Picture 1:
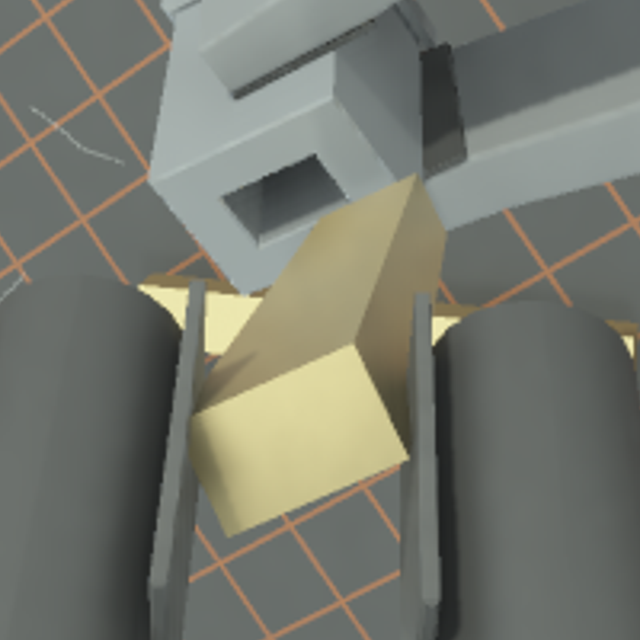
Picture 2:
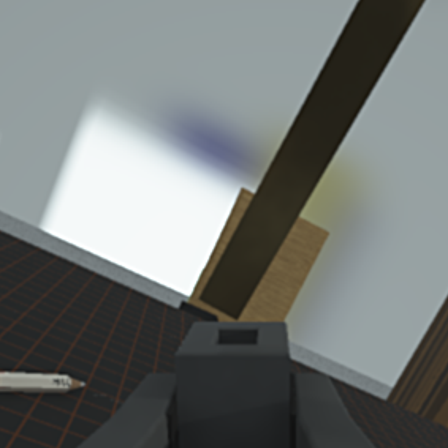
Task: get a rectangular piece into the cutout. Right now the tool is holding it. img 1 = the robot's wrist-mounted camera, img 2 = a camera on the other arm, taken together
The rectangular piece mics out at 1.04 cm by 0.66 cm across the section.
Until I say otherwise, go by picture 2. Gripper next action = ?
Tilt the rectangular piece's back end 28° to the left and 16° further from the camera, pivoting on its tip. Twist it 3° anticlockwise, as seen from its back end. Move the rectangular piece 2 mm to the right and 11 mm further from the camera. Then slide it straight in.
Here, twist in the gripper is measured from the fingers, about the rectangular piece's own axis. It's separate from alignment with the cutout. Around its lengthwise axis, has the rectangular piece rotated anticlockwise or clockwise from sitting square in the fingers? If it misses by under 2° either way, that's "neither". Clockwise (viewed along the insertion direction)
Anticlockwise
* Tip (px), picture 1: (383, 225)
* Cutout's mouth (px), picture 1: (285, 202)
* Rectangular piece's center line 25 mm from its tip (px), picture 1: (365, 267)
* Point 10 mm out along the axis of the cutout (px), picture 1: (281, 266)
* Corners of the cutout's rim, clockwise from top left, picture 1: (220, 199), (314, 155), (352, 205), (258, 247)
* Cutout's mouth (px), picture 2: (236, 335)
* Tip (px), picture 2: (223, 297)
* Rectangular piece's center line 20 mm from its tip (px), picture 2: (288, 182)
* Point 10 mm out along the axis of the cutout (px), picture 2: (235, 279)
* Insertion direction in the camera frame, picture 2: [0.00, 0.96, 0.29]
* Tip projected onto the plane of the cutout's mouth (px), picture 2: (225, 352)
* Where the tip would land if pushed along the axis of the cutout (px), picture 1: (383, 168)
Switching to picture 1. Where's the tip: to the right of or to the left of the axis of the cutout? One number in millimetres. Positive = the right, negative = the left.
+10
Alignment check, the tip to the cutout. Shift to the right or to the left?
Left
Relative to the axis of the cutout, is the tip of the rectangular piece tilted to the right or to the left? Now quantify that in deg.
Right, 5°
